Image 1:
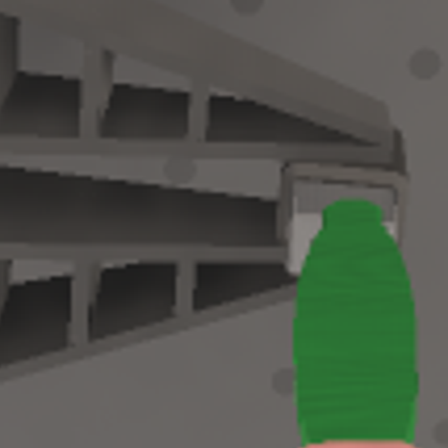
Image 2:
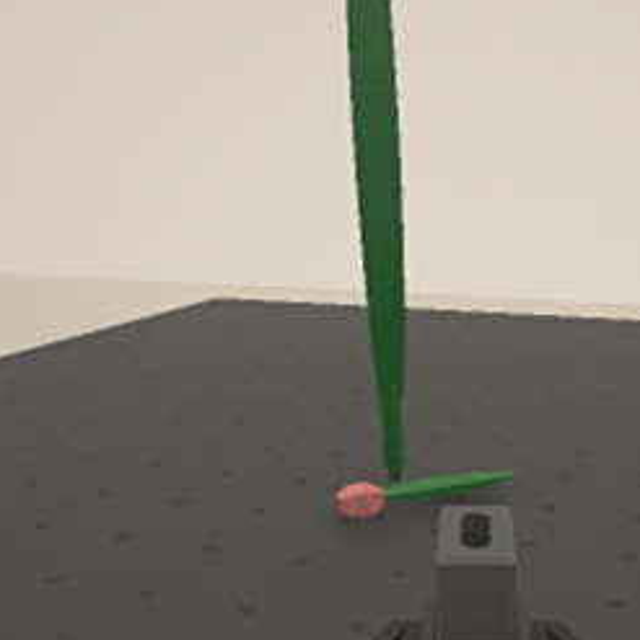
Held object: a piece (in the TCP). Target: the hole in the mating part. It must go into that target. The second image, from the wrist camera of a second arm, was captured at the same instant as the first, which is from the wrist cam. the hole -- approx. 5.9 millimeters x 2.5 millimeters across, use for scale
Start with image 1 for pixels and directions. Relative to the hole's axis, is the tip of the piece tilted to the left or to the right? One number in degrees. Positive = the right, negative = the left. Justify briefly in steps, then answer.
Tip at (352, 205)
30 mm back along its center line: (355, 366)
If it were straight, that would be at (354, 374)
The difference has a component of 1.5 px to the right
At about 14.99 px/mm, that's 1.5 / 14.99 = 0.1 mm
Its tail end leans asin(0.1 / 30) = 0° that way
=> 0
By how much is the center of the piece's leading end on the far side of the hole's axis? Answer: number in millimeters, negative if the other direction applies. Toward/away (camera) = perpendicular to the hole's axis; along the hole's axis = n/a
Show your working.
Image 1: tip at (352, 205), hole at (341, 249)
Image 2: tip at (394, 473), hole at (475, 530)
Let g be the gap along the axis, d the offset away from image 1's camera, and s the offset to the right in image 1
s ≈ 1.0 mm
In image 1 it looks -3.8 mm out along the axis: 0.4 g + 0.91 d - 0.01 s = -3.8
In image 2 it looks 4.4 mm out along the axis: 0.87 g + 0.05 d + 0.48 s = 4.4
Solving: g = 4.9 mm, d = -6.3 mm
=> -6.3
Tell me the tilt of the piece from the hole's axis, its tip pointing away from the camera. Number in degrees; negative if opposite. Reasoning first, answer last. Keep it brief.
Tip at (352, 205)
30 mm back along its center line: (355, 366)
If it were straight, that would be at (354, 374)
The difference has a component of 8.3 px nearer to the camera
At about 13.39 px/mm, that's 8.3 / 13.39 = 0.6 mm
Its tail end leans asin(0.6 / 30) = 1° that way, so its tip points further from the camera
=> 1
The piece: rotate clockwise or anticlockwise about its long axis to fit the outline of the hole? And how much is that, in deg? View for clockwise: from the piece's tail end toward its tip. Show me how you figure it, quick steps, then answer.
Across its tip, its midline runs from (334, 205) to (369, 204)
Matched to the hole, that would run from (334, 203) to (369, 206)
So it's rolled about 7° anticlockwise
=> Clockwise, 7°
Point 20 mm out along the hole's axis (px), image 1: (340, 353)
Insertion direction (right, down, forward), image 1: [0.02, -0.32, 0.95]
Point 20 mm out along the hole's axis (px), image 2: (475, 287)
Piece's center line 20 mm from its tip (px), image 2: (380, 219)
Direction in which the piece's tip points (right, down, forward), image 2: [0.02, 0.93, 0.36]
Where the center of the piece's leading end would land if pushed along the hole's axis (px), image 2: (396, 528)
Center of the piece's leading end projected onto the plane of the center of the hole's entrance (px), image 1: (352, 184)
